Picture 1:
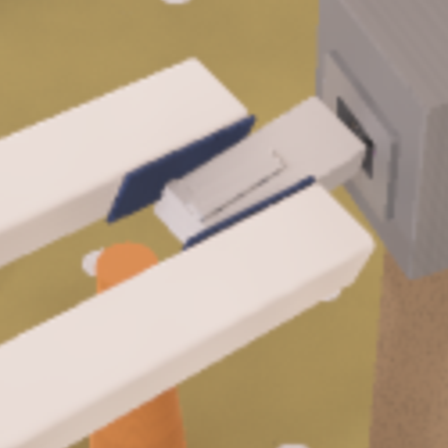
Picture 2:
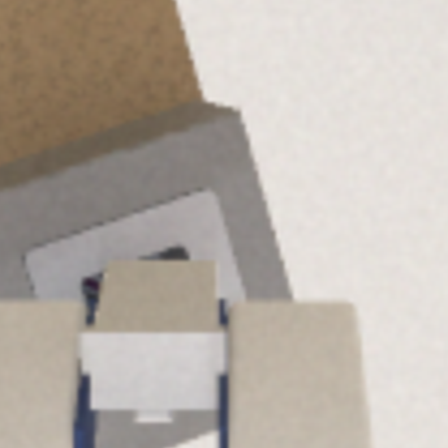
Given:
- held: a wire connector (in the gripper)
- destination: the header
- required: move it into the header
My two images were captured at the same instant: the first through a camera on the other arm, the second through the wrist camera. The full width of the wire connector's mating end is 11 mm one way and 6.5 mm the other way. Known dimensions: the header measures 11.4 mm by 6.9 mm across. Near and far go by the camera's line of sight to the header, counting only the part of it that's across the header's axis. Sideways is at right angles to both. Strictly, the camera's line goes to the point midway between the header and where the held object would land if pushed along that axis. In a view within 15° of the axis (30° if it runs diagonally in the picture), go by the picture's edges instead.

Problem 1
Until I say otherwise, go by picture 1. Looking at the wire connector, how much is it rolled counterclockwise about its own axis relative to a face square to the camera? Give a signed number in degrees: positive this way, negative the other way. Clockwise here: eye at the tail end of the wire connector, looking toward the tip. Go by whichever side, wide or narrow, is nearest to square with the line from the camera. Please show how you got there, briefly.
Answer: Across its tip, its midline runs from [309, 107] to [363, 161]
Square to the camera, that would run from [315, 100] to [357, 168]
So it's rolled about 22° counterclockwise
=> +22
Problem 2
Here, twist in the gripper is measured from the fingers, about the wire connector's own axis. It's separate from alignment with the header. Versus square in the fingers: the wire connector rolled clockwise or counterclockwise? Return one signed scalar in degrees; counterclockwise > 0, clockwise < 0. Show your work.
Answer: Across its tip, its midline runs from [309, 107] to [363, 161]
Square in the fingers, that would run from [309, 107] to [363, 161]
So it's rolled about 0°
=> 0
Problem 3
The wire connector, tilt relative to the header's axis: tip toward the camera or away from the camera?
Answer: away
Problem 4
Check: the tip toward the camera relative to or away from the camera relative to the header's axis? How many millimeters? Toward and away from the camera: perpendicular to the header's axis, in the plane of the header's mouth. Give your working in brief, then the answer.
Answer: Picture 1: tip at [336, 134], header at [354, 137]
Picture 2: tip at [162, 291], header at [141, 293]
Let g be the gap along the axis, d the offset away from picture 1's camera, and s the offset downward in picture 1
s ≈ -1.1 mm
In picture 1 it looks 2.3 mm out along the axis: 0.93 g + 0.36 d = 2.3
In picture 2 it looks -1.2 mm across the axis (down is positive): -1.0 d + 0.04 s = -1.2
Solving: g = 2.0 mm, d = 1.2 mm
=> 1.2 mm away
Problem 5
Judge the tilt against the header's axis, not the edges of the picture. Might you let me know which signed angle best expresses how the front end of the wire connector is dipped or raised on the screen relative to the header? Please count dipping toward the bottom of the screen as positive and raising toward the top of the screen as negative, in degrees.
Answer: -14°
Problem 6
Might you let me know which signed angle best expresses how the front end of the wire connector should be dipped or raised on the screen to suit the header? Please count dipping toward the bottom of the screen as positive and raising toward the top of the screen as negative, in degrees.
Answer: +14°
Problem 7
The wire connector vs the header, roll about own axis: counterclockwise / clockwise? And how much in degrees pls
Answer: 16 degrees clockwise
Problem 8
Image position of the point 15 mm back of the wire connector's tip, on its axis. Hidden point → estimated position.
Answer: [257, 184]
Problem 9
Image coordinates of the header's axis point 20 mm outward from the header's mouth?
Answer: [221, 176]
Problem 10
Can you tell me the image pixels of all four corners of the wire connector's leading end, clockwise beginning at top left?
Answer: [314, 93], [369, 147], [357, 174], [304, 121]
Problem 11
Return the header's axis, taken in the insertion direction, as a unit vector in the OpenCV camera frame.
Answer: [0.91, -0.30, 0.29]
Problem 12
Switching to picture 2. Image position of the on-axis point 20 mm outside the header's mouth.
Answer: [204, 328]
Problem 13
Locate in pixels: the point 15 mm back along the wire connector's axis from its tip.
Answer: [157, 332]
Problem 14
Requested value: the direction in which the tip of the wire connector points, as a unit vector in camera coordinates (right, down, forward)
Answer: [0.00, -0.25, 0.97]
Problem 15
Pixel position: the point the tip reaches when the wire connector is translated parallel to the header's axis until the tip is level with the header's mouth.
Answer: [156, 288]
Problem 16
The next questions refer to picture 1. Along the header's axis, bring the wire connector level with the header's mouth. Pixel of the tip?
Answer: [349, 130]
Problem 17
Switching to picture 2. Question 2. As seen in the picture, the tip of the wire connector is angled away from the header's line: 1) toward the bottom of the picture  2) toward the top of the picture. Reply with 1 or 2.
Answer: 2
